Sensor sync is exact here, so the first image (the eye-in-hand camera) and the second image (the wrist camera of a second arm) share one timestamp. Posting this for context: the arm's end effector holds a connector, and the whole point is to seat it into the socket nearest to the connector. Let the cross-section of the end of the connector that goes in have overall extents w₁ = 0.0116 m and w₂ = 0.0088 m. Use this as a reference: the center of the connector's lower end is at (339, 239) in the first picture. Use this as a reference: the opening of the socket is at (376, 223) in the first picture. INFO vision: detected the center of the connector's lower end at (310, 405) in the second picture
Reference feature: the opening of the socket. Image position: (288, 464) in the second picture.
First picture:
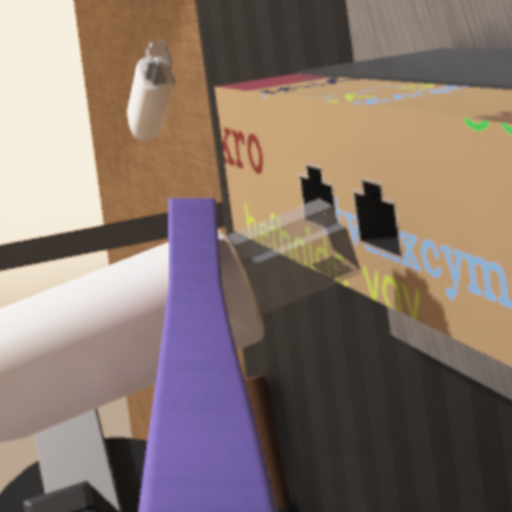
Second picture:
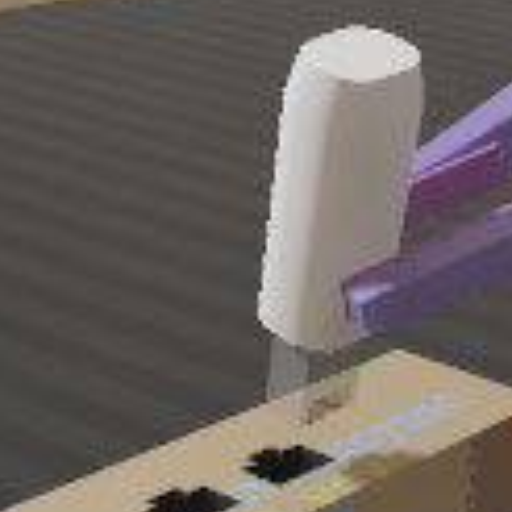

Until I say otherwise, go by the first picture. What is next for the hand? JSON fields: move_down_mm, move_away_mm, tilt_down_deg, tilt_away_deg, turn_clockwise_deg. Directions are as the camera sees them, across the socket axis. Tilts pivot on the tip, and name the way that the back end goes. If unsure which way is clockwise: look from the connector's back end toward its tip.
{"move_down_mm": -1.1, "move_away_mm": 4.0, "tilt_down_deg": -10, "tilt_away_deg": -10, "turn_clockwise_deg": -2}
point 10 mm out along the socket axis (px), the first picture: (313, 236)
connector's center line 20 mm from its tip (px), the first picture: (204, 293)
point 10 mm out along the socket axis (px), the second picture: (290, 399)
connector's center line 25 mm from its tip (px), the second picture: (331, 255)
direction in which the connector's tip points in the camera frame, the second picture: [-0.08, 0.79, 0.61]
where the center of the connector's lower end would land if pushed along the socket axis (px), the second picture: (307, 456)
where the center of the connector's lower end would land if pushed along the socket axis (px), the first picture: (391, 228)

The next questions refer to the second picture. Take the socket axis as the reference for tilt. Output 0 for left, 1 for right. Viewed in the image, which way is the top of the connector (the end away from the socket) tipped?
1

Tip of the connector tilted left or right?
Left
